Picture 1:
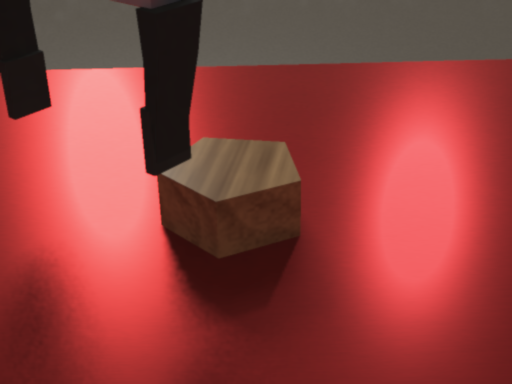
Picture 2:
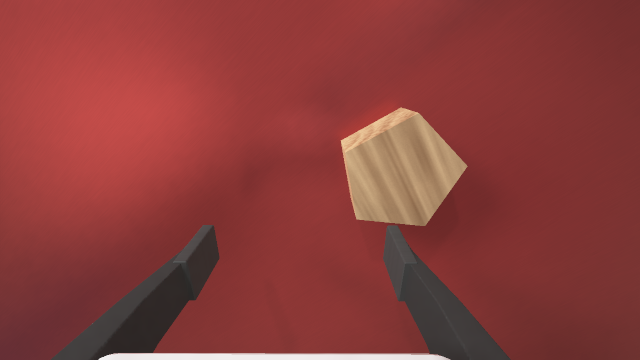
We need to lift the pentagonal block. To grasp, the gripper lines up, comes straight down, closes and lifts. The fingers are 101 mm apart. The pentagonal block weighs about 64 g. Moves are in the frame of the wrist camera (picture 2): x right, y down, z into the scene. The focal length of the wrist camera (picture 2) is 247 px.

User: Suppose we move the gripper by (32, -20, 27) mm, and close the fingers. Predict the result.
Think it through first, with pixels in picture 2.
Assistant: Open fingertips: (278, 204) and (419, 205)
Their height above the table: 11 mm
Way in: a finger hits the pentagonal block at (440, 203).
Answer: A finger hits the pentagonal block on the way in.
